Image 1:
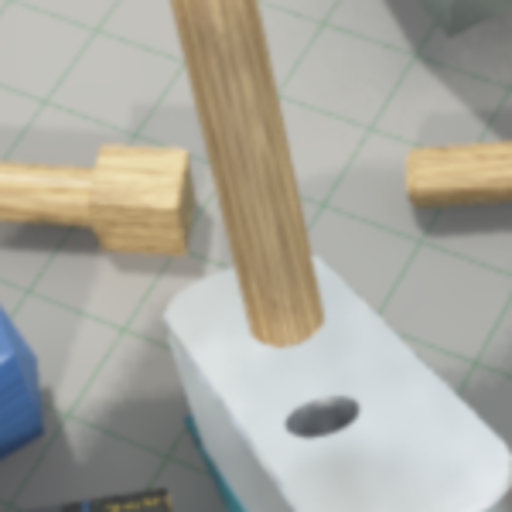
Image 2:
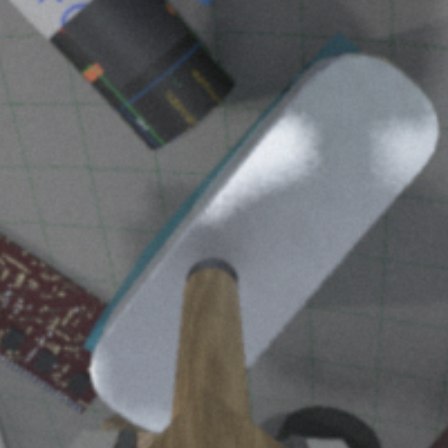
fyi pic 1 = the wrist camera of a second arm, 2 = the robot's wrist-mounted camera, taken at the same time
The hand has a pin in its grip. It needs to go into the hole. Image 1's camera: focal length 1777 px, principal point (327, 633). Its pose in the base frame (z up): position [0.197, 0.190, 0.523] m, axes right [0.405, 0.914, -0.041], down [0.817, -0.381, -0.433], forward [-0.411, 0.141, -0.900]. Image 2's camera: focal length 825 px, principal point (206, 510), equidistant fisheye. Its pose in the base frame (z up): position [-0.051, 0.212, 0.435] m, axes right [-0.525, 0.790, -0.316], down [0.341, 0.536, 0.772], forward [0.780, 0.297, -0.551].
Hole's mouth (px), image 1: (322, 416)
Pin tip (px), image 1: (289, 332)
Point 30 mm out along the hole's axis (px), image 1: (270, 228)
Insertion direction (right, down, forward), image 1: [0.23, 0.78, 0.59]
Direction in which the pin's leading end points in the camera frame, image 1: [0.19, 0.78, 0.60]
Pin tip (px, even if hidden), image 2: (211, 292)
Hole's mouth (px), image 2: (212, 283)
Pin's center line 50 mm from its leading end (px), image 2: (210, 403)
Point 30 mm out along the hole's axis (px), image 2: (210, 326)
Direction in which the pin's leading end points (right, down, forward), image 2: [0.01, -0.55, 0.84]
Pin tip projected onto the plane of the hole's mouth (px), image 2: (211, 275)
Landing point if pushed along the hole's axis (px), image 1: (312, 415)

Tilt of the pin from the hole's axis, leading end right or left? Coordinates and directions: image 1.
Left

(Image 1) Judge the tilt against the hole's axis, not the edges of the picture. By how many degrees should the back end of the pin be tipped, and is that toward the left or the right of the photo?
3°, toward the left.

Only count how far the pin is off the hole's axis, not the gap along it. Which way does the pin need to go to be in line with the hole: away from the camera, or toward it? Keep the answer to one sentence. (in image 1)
It needs to go toward the camera.

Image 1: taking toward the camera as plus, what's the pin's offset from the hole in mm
-1 mm

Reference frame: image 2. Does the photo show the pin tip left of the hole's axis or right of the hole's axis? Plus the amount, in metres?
0.000 m
